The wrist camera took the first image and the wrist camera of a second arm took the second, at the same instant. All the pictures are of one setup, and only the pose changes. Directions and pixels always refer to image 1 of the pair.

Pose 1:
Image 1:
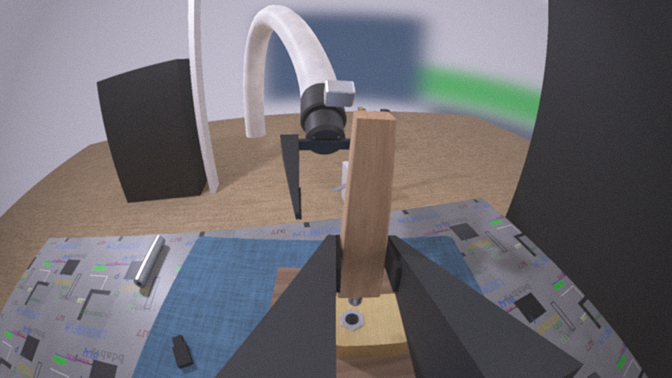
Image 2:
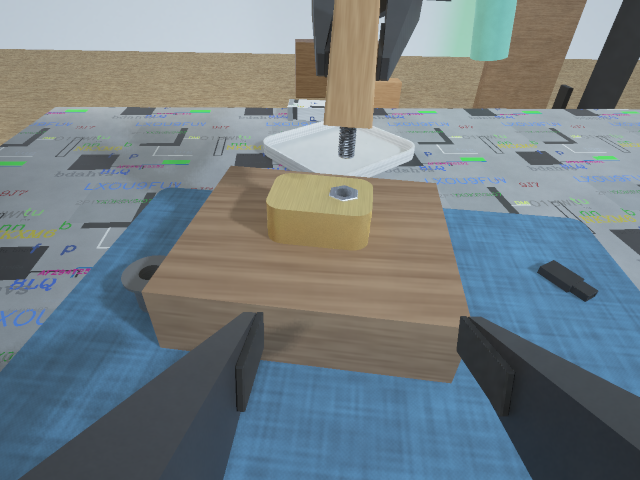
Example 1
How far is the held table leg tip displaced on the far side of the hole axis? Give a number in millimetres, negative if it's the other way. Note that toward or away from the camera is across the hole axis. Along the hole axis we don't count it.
0
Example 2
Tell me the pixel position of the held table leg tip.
[354, 300]
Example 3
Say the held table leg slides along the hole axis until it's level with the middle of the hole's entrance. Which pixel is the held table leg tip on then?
[352, 318]
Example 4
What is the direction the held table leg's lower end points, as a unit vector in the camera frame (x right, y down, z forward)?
[-0.02, 0.87, 0.49]
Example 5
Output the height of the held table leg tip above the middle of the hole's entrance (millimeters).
25 mm

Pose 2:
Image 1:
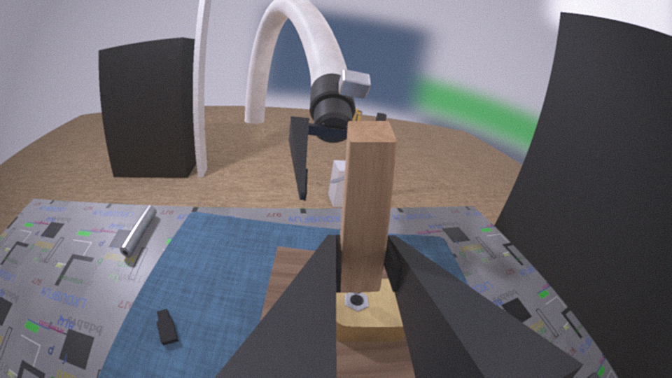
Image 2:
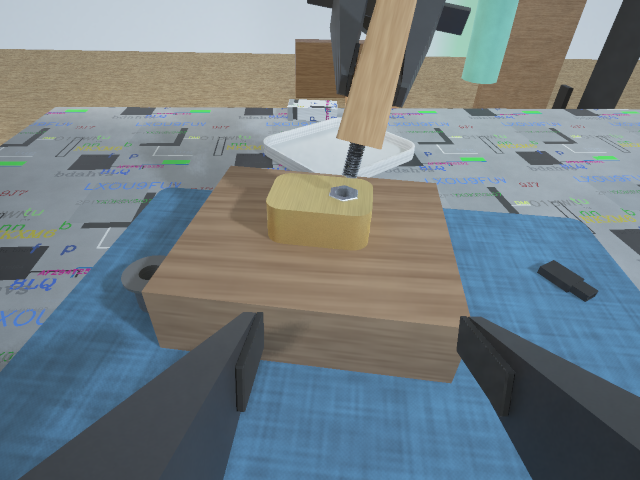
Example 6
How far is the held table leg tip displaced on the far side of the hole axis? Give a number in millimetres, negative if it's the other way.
1
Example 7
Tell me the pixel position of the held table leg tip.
[356, 288]
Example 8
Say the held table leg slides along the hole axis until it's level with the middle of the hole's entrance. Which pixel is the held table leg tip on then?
[353, 298]
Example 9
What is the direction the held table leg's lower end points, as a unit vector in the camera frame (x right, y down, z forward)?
[0.02, 0.75, 0.67]
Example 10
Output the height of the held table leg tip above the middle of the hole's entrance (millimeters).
12 mm

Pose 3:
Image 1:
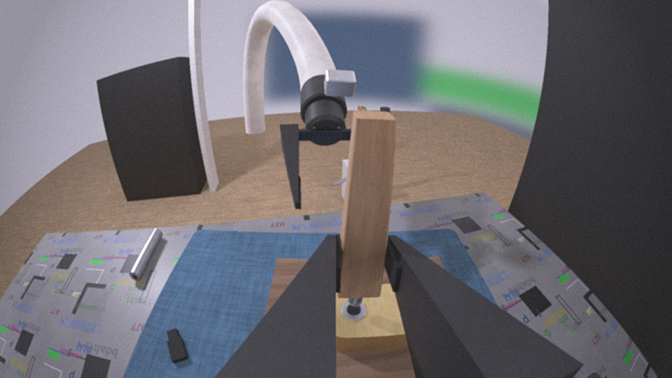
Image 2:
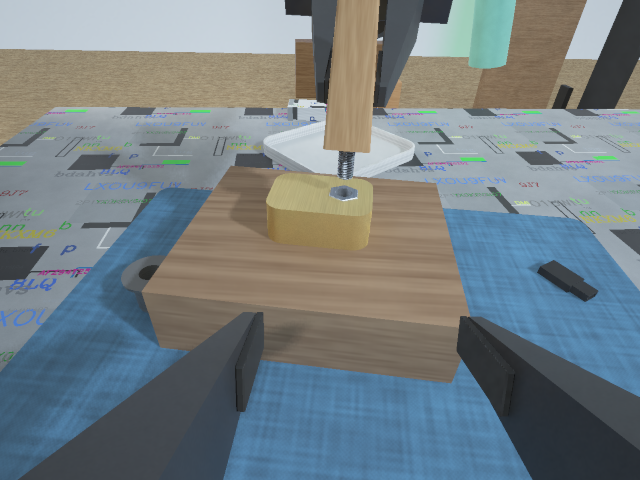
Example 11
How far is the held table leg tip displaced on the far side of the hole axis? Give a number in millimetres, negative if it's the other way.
0
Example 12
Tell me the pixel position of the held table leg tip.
[355, 300]
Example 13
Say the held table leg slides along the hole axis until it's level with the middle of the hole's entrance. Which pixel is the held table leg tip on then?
[353, 309]
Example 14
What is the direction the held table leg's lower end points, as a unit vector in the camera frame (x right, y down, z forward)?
[-0.02, 0.87, 0.49]
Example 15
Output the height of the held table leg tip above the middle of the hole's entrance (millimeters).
11 mm

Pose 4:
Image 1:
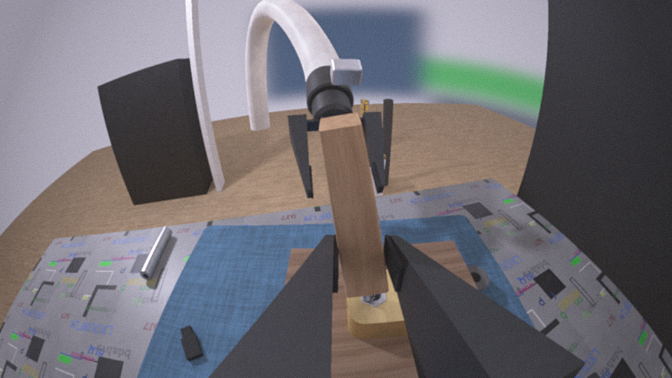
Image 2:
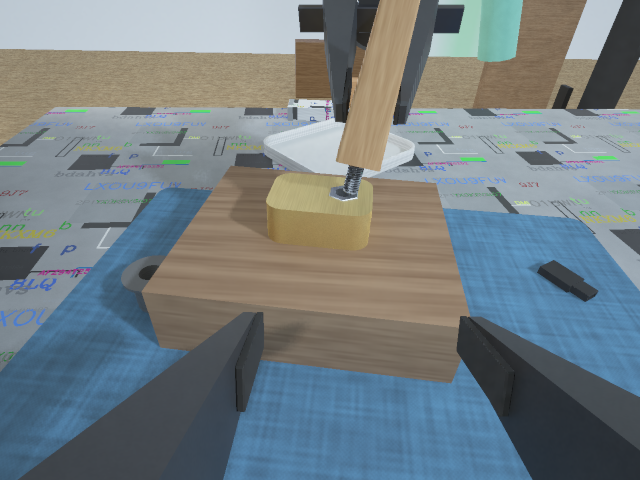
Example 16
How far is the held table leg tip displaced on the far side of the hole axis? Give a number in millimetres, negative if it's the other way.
-2
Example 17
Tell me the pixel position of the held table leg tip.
[368, 295]
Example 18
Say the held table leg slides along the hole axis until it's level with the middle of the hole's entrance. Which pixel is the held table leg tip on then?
[368, 296]
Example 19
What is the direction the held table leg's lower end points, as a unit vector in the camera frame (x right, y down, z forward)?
[0.17, 0.82, 0.55]
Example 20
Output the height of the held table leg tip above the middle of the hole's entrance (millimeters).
1 mm
